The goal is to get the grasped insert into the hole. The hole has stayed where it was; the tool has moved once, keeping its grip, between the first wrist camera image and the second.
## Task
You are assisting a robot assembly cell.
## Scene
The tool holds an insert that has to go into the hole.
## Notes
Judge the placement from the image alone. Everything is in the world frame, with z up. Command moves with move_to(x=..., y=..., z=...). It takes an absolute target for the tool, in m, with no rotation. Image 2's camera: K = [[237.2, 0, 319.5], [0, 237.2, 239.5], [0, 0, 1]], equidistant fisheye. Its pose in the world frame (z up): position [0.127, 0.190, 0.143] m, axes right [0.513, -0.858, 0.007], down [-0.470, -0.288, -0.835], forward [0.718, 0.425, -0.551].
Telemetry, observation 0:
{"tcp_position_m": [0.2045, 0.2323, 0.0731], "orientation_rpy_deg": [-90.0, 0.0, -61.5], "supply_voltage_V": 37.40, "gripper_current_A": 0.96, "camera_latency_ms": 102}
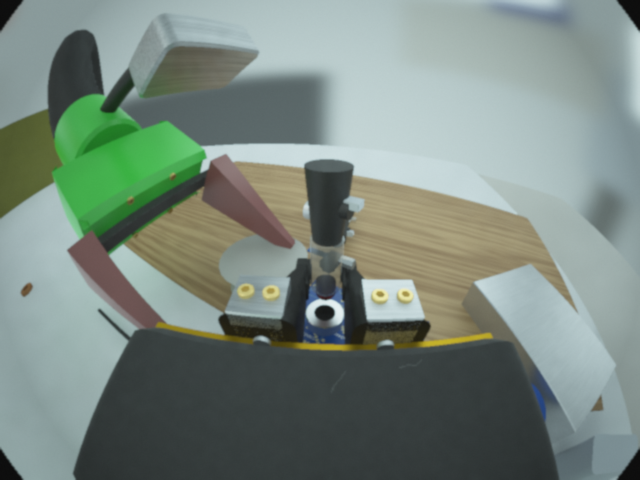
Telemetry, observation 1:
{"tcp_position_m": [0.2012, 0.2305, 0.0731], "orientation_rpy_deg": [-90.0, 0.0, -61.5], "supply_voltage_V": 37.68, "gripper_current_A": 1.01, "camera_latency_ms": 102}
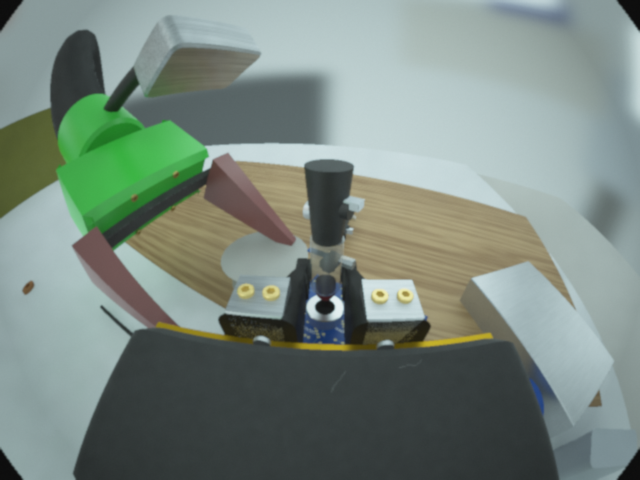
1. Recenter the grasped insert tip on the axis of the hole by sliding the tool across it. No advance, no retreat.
move_to(x=0.2012, y=0.2305, z=0.0731)

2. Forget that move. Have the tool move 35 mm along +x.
move_to(x=0.2362, y=0.2305, z=0.0731)
